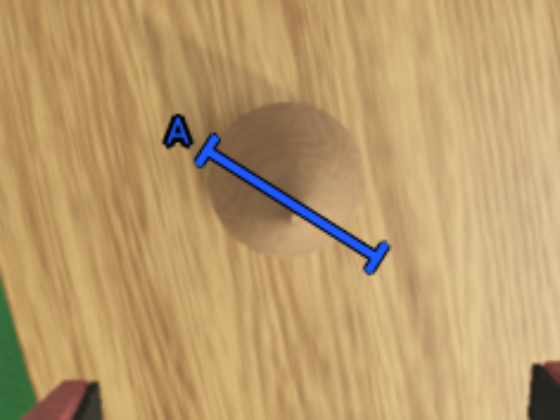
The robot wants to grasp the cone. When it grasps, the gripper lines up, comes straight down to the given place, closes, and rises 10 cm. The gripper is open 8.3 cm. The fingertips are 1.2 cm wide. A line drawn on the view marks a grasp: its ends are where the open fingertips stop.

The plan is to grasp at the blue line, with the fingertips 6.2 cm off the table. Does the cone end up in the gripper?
Yes.
